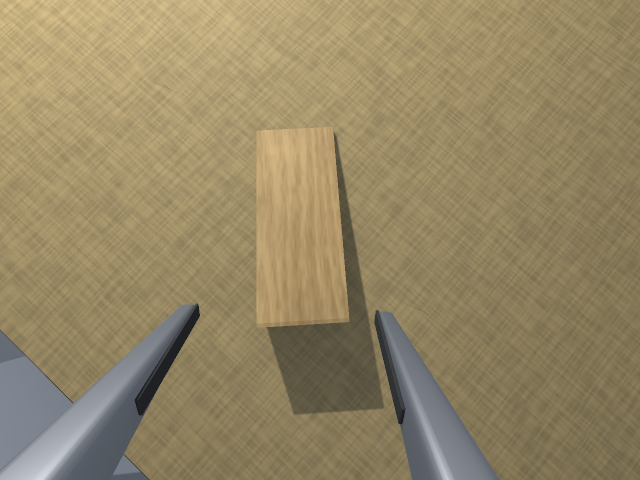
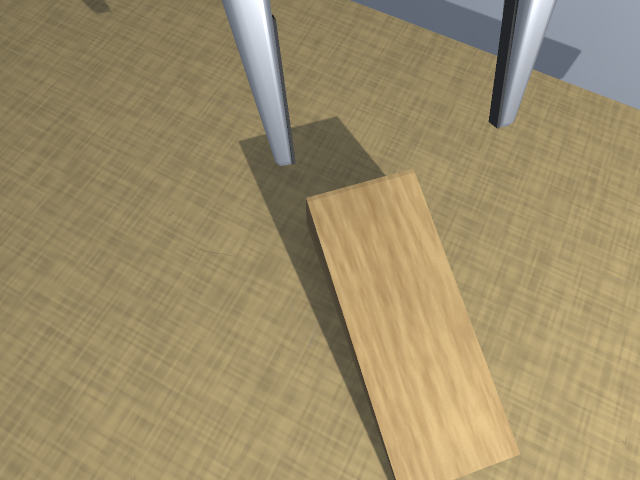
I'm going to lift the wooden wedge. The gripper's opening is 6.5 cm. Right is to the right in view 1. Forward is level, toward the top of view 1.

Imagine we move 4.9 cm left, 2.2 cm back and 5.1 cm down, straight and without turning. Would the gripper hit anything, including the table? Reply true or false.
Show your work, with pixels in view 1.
Path of the gripper's tip: (287, 312) to (200, 344)
Height above the table: 6.4 cm to 1.4 cm
Nothing is in the way.
Answer: false

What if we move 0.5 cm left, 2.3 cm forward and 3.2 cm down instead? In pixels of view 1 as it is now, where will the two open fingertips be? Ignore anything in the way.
(215, 254) and (351, 259)
